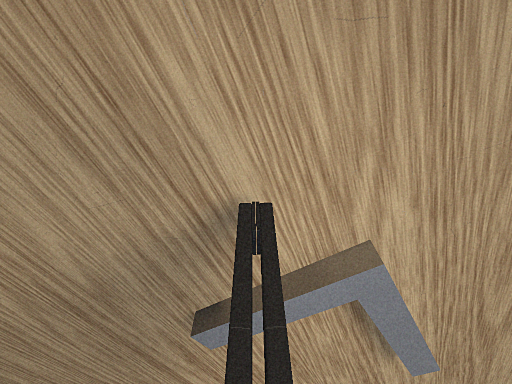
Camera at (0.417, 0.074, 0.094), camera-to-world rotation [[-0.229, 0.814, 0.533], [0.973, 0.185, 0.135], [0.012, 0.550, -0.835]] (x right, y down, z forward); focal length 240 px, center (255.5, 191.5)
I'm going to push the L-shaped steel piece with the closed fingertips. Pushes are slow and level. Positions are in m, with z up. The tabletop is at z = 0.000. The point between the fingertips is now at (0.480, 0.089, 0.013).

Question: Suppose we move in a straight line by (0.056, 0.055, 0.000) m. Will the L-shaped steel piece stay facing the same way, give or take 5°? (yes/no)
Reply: yes
